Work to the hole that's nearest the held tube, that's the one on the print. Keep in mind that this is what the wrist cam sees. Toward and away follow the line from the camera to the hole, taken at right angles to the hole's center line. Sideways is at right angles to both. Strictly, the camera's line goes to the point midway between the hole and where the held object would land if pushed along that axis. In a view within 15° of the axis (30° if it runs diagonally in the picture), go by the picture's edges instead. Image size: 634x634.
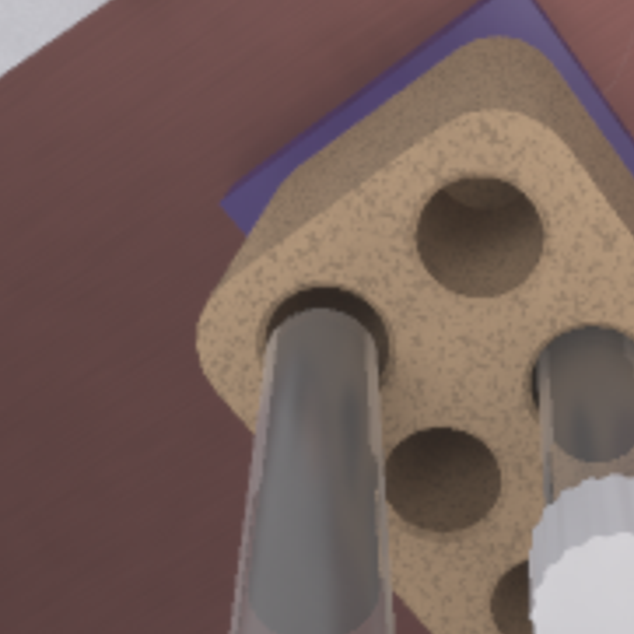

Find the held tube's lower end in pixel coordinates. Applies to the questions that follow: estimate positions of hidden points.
[321, 356]

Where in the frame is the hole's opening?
[326, 347]

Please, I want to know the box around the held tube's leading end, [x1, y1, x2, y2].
[271, 310, 371, 400]

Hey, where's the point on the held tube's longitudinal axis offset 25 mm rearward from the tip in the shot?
[318, 453]

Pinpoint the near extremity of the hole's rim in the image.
[345, 293]

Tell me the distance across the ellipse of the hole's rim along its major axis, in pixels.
126

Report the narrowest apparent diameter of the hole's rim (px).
113

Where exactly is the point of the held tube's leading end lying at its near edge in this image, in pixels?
[336, 312]

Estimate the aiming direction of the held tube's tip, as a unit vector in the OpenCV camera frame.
[-0.12, -0.39, 0.91]

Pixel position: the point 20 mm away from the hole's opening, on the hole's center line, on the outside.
[302, 416]

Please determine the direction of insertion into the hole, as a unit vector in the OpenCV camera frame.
[0.00, -0.36, 0.93]

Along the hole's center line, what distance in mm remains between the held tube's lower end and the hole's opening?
2.1 mm

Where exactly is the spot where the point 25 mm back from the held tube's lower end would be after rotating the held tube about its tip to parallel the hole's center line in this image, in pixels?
[289, 447]

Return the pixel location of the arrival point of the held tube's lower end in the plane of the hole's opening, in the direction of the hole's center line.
[323, 349]

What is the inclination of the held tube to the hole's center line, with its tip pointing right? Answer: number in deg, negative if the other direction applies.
-7

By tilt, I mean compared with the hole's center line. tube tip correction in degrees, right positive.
7
